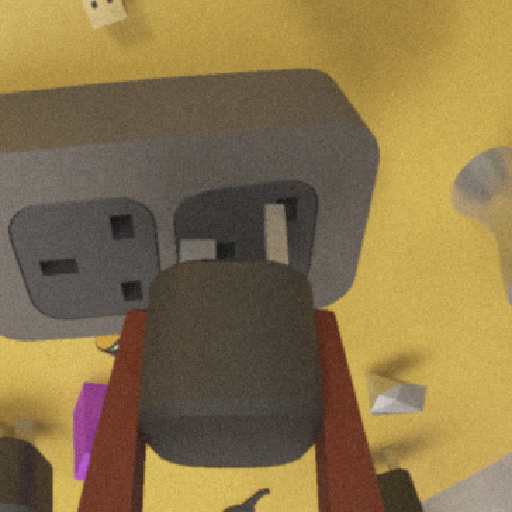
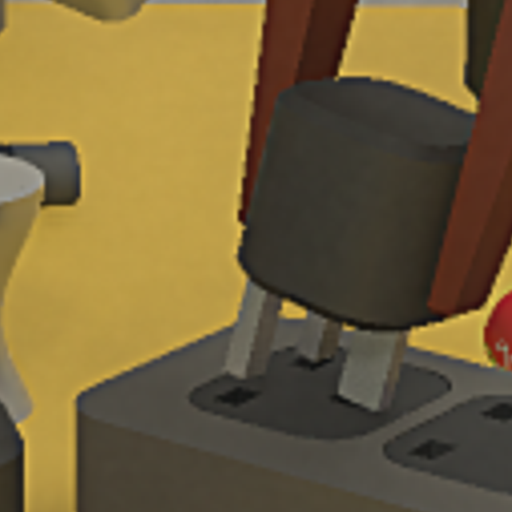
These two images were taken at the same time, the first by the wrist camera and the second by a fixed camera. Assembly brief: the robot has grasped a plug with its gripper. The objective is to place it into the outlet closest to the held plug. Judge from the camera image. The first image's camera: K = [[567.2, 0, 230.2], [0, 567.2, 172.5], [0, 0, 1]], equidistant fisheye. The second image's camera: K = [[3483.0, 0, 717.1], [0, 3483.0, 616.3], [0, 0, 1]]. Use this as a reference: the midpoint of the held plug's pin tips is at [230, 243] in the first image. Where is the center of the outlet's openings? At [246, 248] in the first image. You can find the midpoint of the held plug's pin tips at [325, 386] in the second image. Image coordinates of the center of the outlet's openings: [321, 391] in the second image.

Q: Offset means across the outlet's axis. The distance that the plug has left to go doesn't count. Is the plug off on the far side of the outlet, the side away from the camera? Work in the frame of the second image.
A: No
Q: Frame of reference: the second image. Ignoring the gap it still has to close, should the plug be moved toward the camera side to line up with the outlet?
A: No
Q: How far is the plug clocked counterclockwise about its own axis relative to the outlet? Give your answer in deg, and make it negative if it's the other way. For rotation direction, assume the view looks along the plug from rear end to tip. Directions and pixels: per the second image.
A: 1
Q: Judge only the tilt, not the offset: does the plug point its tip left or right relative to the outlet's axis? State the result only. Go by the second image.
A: Left
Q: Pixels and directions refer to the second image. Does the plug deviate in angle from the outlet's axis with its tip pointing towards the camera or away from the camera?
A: Towards
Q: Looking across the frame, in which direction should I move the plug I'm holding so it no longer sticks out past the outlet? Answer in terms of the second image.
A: To the left.
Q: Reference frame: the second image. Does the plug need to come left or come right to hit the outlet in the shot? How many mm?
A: Left, 0.7 mm
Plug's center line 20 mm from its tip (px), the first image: [230, 316]
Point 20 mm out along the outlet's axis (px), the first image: [263, 308]
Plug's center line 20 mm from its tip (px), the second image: [355, 275]
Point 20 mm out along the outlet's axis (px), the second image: [323, 279]
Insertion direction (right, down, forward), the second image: [-0.07, 0.91, 0.41]
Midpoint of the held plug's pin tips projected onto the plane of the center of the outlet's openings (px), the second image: [325, 406]
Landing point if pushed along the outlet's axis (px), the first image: [228, 233]
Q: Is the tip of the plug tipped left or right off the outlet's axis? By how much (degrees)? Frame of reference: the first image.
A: 11° right
